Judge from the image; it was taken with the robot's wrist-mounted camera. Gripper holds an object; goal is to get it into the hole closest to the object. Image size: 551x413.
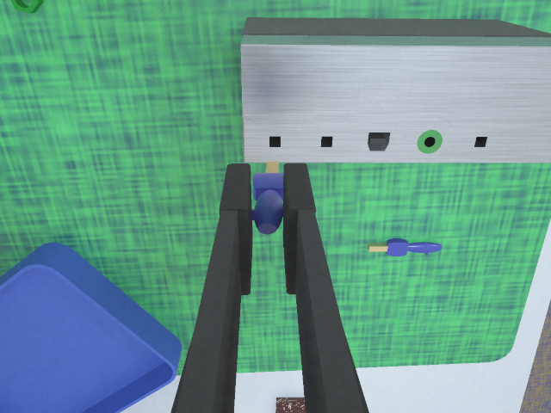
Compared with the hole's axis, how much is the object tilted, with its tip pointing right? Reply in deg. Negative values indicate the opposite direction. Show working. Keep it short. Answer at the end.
Tip at x=273, y=166
30 mm back along its center line: x=269, y=199
If it were straight, that would be at x=274, y=207
The difference has a component of 4.3 px left
At about 3.4 px/mm, that's 4.3 / 3.4 = 1.3 mm
Its back end leans asin(1.3 / 30) = 2° that way, so its tip points right
=> 2

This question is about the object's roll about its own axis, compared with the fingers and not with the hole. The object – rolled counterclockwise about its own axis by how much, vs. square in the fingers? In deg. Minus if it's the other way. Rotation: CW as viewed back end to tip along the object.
0

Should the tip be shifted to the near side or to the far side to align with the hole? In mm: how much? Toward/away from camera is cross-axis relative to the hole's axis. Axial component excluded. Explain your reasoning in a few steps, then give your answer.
Tip at x=273, y=166, hole at x=274, y=141
Gap along the axis ≈ 26.2 mm
Pushed straight in, it lands at x=272, y=140
Its miss has a component of 1.4 px to the near side
Scale that way ≈ 2.34 px/mm
Offset = 1.4 / 2.34 = 0.6 mm
=> Far side, 0.6 mm

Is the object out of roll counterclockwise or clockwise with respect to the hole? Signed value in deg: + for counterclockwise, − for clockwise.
1

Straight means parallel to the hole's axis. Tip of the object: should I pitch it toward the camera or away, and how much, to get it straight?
Toward, 5°

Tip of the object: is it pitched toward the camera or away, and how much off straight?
Away, 5°

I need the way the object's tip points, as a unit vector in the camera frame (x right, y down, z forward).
[0.03, -0.40, 0.91]

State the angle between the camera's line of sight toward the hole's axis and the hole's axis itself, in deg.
21°
